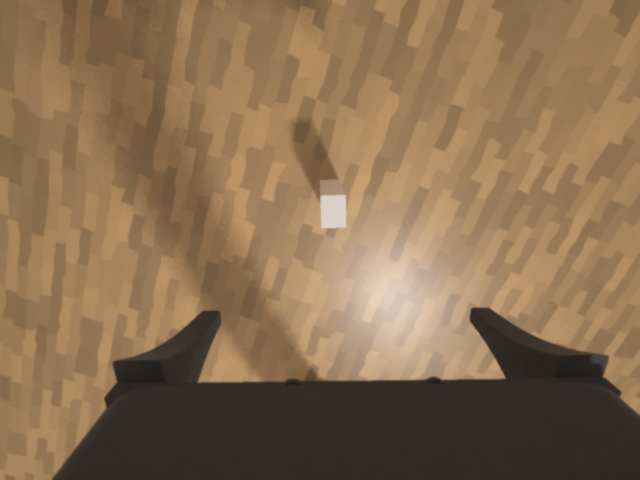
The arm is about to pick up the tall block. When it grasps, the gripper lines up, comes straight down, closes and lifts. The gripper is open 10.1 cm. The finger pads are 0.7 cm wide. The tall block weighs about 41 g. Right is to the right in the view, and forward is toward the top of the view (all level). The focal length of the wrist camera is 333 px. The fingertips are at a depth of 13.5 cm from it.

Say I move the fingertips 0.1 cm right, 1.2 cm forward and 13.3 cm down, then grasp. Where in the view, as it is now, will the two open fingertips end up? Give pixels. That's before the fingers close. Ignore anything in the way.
[268, 212] and [399, 211]

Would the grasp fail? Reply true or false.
true

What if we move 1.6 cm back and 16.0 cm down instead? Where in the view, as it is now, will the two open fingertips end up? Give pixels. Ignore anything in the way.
[272, 236] and [388, 235]

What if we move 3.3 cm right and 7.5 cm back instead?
[305, 456] and [517, 454]
